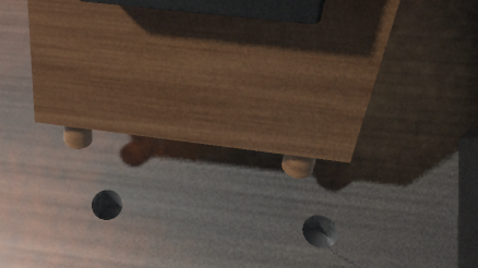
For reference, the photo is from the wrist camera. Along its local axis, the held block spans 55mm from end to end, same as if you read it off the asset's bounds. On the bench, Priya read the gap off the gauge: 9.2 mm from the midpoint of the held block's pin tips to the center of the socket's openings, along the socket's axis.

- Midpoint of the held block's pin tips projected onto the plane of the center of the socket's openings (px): (187, 180)

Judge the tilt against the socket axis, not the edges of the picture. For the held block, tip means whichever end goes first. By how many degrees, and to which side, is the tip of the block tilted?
8° to the left

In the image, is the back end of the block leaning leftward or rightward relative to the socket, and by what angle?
Rightward, 8°

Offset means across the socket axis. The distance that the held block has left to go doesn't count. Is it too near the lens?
No
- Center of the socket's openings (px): (209, 217)

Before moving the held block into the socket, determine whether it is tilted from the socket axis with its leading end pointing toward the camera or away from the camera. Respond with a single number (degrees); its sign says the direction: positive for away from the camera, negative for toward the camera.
-18

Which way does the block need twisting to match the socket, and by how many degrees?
Clockwise, 2°

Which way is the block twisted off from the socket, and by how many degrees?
Counterclockwise, 2°

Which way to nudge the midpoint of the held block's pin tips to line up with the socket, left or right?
Right

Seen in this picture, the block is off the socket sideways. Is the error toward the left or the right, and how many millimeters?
Toward the left, 2.8 mm
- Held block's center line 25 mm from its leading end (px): (200, 16)
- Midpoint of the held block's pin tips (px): (184, 155)
